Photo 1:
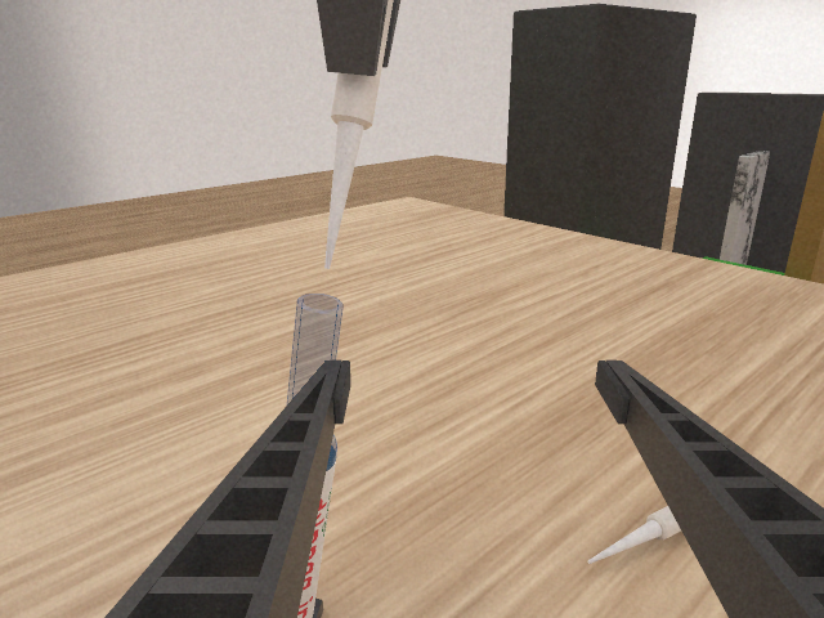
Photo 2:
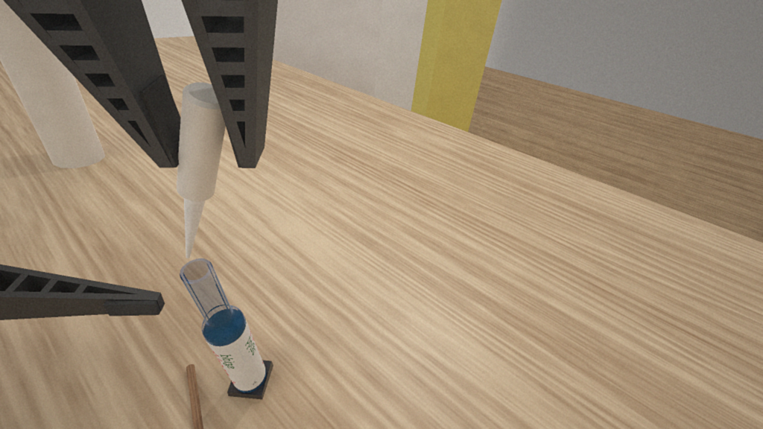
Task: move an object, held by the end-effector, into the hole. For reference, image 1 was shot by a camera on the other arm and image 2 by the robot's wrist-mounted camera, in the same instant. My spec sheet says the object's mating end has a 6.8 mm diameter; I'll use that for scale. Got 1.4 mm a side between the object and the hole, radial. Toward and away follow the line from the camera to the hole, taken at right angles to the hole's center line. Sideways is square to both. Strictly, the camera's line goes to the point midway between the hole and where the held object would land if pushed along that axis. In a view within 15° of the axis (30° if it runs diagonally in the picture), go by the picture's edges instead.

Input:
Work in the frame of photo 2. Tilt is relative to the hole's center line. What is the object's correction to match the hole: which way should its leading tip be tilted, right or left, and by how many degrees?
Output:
Right, 16 degrees

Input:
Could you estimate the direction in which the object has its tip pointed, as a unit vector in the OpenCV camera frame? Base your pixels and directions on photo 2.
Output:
[-0.42, 0.64, 0.64]

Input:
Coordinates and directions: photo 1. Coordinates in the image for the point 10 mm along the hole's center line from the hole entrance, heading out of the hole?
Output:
[324, 267]

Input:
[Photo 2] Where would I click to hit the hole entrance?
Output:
[196, 270]

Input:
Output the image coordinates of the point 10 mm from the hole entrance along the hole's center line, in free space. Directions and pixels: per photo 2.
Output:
[188, 255]

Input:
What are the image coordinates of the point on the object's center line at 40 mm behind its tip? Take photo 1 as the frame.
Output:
[352, 114]

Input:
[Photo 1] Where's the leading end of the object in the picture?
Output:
[327, 268]

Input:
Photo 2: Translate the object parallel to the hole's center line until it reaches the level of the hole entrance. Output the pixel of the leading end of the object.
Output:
[195, 271]

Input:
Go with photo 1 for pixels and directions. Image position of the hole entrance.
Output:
[320, 302]

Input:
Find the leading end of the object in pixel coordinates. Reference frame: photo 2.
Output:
[187, 256]

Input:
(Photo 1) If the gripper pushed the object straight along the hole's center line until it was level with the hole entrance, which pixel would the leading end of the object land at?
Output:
[322, 302]

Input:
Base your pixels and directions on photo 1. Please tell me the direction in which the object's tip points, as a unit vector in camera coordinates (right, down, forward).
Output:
[-0.17, 0.98, 0.07]
